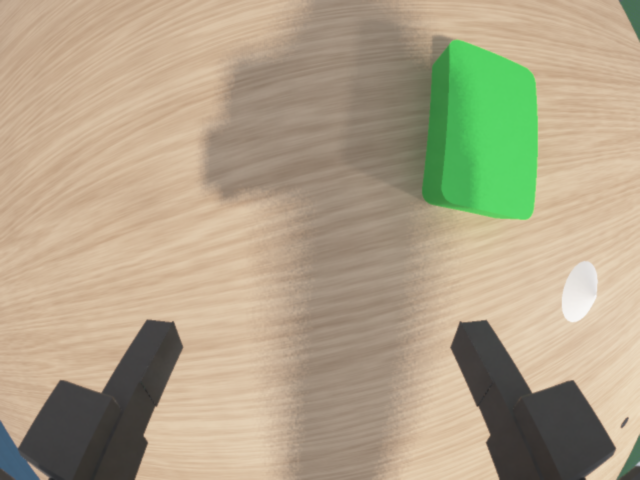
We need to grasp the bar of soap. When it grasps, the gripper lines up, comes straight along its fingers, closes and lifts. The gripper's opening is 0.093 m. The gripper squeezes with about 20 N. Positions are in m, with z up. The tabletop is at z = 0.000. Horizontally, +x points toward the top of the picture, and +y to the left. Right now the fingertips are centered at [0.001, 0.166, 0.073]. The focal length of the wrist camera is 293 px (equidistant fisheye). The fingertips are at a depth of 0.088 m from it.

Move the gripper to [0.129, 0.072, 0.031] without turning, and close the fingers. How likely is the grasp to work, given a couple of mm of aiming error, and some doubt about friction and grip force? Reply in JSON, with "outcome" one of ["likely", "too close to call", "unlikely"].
{"outcome": "too close to call"}

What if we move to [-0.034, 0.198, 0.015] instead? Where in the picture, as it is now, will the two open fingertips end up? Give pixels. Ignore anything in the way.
[180, 347] and [344, 356]

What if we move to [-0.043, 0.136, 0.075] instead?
[274, 445] and [499, 421]
